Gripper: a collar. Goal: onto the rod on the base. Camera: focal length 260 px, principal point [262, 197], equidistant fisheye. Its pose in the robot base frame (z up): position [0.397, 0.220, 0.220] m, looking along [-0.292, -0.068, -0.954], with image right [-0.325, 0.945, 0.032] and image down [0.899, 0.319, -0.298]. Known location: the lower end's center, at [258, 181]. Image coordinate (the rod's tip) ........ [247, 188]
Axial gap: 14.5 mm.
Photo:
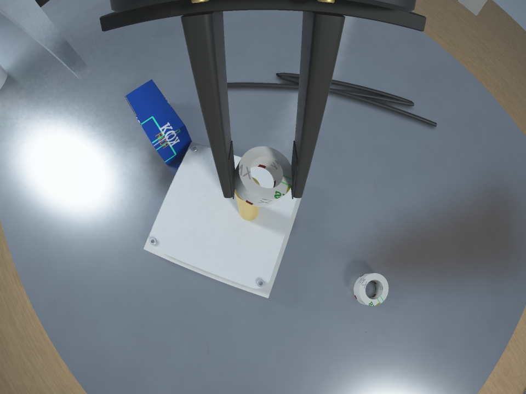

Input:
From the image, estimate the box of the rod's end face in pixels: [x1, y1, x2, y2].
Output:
[234, 176, 260, 200]

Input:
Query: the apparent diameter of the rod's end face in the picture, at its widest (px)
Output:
26 px

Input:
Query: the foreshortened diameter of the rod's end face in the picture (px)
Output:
24 px

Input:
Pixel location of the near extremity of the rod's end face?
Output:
[247, 200]

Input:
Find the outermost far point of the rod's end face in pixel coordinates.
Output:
[247, 176]

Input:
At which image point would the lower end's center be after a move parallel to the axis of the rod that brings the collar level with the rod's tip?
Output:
[258, 190]

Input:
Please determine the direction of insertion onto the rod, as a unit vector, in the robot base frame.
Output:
[0.00, 0.00, -1.00]

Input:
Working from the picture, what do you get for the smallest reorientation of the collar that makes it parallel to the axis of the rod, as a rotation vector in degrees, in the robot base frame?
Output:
[15, 6, 0]

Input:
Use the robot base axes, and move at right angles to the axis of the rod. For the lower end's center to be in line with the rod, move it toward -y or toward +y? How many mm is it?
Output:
-y, 6.6 mm

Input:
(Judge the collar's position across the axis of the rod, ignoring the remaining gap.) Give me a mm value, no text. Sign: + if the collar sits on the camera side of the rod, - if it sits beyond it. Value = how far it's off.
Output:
1.2

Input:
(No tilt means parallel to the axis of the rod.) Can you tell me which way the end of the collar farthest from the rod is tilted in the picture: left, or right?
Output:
Right

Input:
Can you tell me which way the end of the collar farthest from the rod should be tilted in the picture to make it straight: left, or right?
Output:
Left

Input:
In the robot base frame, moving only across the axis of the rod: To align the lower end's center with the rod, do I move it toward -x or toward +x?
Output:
+x
